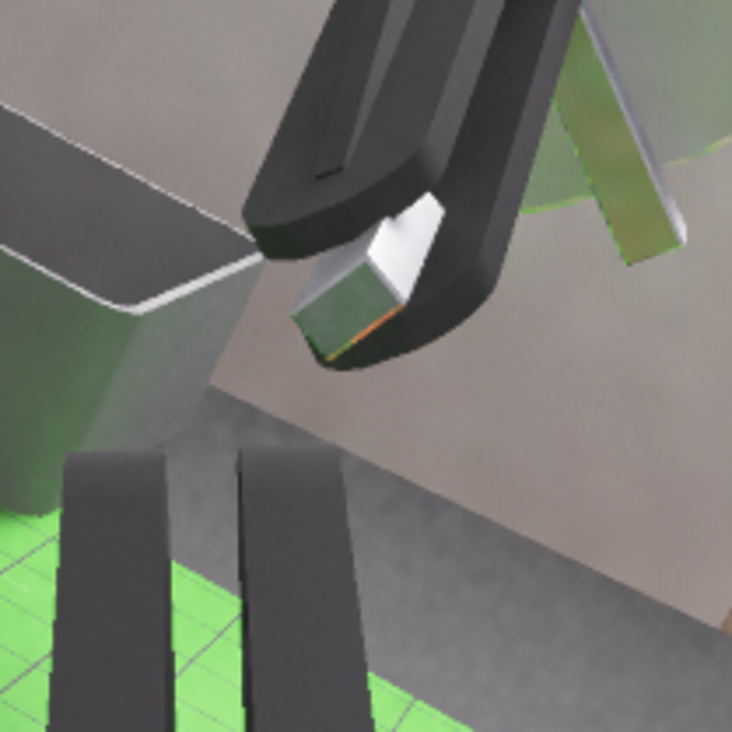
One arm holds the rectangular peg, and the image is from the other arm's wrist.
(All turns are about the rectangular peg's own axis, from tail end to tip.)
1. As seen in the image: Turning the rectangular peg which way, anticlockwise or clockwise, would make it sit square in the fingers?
clockwise
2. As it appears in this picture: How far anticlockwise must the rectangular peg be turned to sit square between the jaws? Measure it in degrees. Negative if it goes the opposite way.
-15
